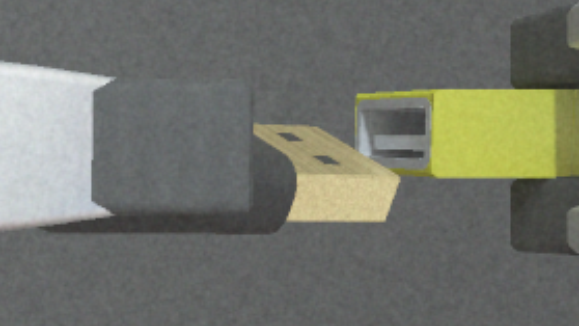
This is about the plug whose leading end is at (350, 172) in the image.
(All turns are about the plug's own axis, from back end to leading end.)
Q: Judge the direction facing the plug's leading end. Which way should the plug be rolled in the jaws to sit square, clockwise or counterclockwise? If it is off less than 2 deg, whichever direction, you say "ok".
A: Clockwise
